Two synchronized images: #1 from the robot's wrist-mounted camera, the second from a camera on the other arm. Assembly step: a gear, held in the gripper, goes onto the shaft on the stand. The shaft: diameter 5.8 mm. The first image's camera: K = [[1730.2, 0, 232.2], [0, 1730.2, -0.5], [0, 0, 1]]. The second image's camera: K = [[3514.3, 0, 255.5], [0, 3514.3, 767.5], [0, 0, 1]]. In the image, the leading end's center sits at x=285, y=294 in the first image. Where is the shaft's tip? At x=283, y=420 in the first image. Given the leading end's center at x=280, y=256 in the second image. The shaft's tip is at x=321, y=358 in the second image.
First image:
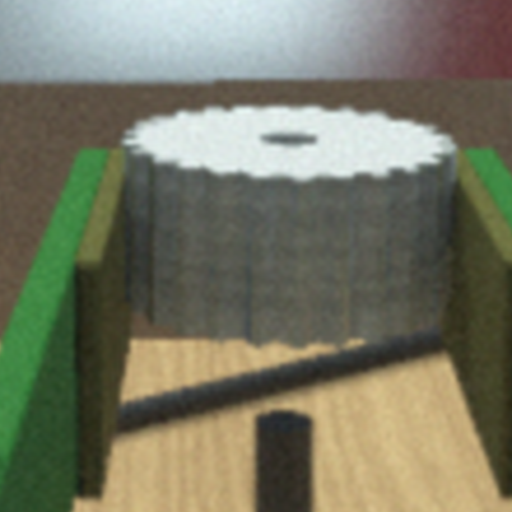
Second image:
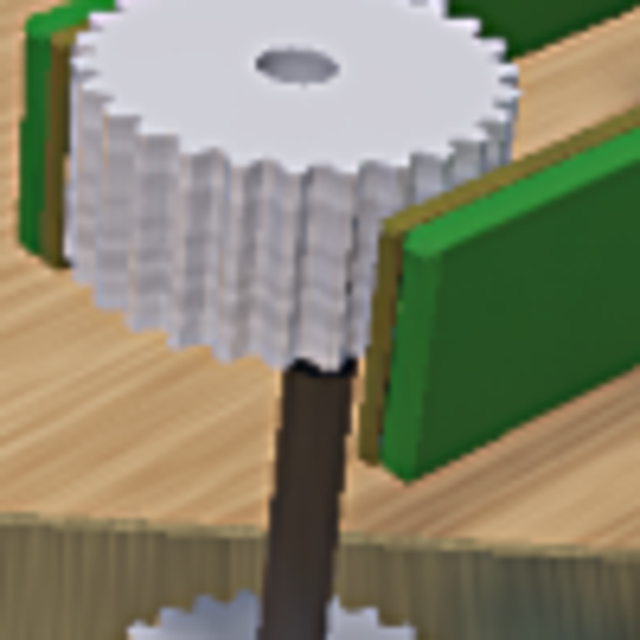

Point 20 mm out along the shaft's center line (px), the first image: x=284, y=217
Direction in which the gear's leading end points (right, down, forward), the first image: [-0.02, 0.99, 0.14]
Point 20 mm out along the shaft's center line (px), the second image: x=345, y=127
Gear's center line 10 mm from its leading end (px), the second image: x=291, y=135
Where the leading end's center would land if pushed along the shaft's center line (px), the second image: x=269, y=379
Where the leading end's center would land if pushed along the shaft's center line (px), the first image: x=285, y=400
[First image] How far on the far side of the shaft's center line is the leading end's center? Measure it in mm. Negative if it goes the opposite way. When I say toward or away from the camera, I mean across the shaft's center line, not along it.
5.4
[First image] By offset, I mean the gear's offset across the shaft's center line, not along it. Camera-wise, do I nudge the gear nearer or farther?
nearer
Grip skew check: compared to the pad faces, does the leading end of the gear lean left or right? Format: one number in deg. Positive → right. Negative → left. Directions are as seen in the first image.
-1
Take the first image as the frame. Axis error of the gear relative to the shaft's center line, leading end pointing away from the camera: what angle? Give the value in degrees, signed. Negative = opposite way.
0
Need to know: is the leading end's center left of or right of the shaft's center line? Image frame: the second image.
Left
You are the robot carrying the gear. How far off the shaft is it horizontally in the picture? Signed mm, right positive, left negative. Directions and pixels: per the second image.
-3.8 mm
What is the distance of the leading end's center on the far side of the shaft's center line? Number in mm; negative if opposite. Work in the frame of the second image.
-3.8
